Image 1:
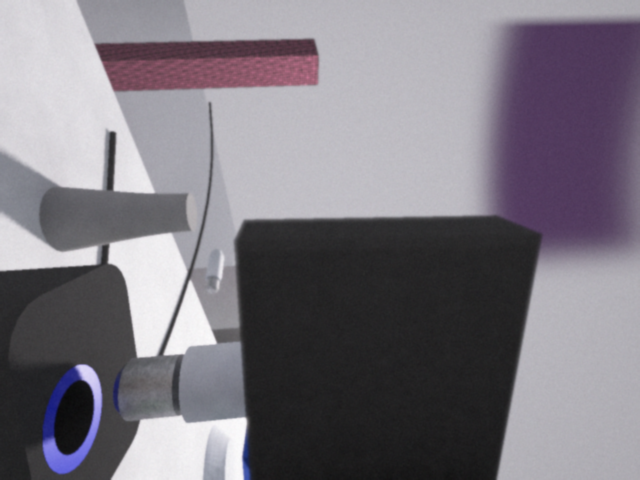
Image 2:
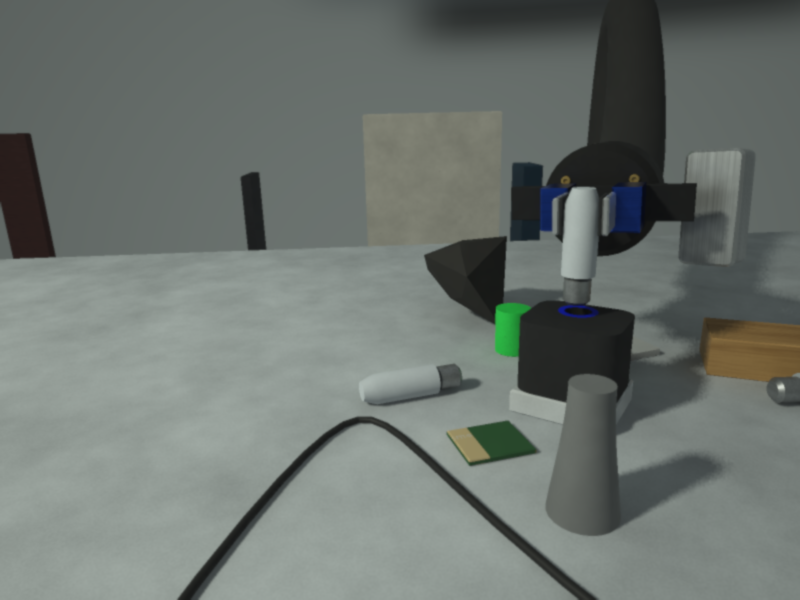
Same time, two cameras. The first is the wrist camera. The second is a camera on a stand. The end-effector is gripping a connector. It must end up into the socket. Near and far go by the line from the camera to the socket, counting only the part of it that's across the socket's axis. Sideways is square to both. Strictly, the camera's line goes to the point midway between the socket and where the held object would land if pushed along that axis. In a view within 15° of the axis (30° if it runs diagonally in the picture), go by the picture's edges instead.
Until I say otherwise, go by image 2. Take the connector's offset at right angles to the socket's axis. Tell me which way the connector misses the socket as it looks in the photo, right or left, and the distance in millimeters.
Left, 1.2 millimeters
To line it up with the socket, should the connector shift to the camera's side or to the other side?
the other side
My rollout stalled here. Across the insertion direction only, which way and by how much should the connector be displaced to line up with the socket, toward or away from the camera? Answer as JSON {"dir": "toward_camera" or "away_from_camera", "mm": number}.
{"dir": "away_from_camera", "mm": 6.8}
